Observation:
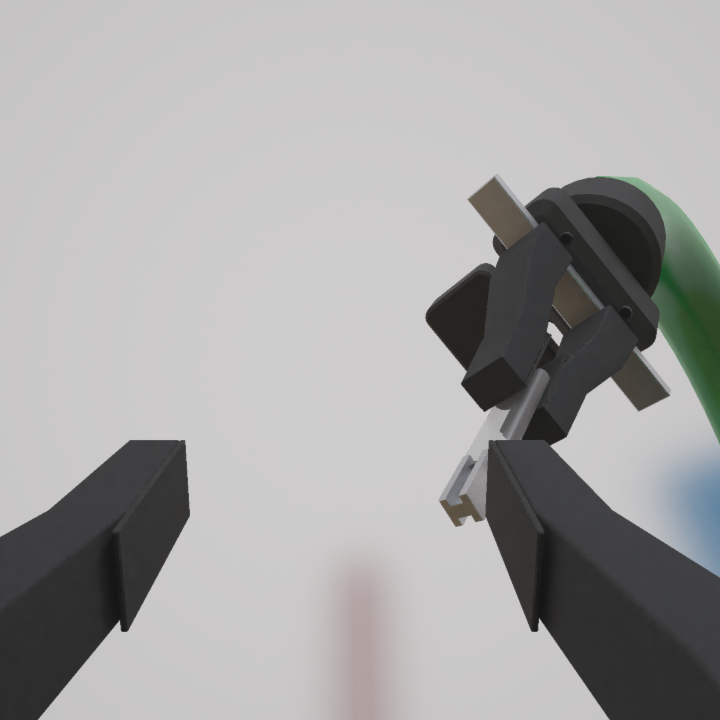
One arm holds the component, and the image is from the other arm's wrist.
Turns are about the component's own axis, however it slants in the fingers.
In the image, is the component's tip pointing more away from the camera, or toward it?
toward
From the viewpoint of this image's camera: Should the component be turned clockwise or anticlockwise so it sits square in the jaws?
anticlockwise
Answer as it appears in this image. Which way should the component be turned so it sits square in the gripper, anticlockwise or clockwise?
anticlockwise
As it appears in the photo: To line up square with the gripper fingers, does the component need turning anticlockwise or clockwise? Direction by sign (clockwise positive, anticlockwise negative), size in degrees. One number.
-10
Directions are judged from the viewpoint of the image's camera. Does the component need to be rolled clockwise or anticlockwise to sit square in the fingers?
anticlockwise
